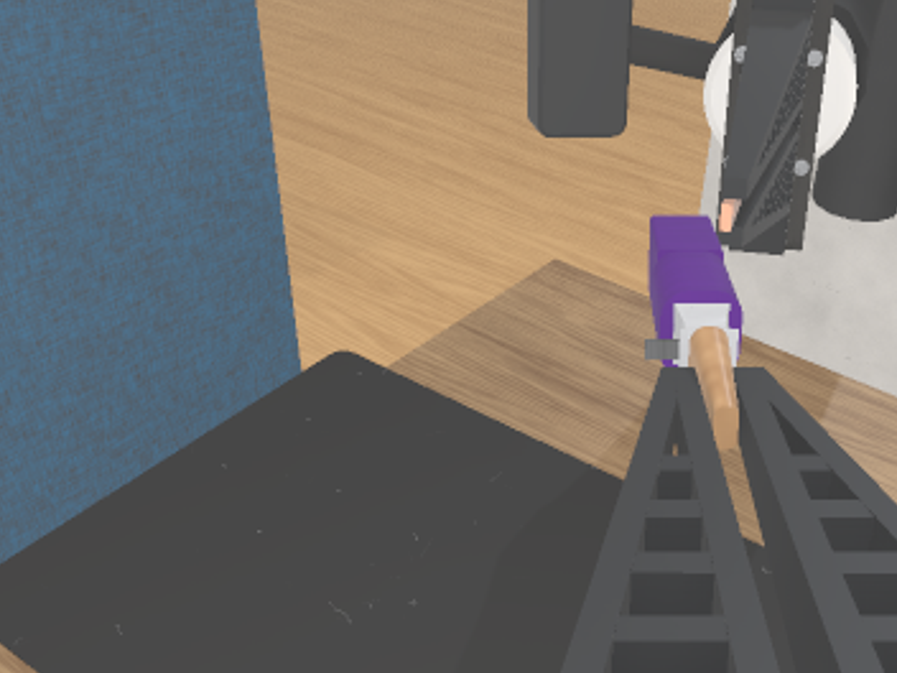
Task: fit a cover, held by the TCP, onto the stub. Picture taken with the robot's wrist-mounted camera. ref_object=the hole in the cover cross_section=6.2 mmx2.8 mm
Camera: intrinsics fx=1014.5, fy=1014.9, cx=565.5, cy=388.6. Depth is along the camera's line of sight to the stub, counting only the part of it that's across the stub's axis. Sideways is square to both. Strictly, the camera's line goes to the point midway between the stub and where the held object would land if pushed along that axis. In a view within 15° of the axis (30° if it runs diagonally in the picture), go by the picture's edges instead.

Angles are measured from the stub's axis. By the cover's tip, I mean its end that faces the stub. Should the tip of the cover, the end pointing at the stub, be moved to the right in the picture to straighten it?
Yes
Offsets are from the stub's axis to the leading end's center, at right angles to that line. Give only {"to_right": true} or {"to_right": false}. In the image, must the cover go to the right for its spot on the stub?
{"to_right": true}
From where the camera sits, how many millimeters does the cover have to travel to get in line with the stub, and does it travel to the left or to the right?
5.6 mm, to the right
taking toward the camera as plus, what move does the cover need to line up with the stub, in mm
+2.1 mm
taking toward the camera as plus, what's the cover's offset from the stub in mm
-2.1 mm
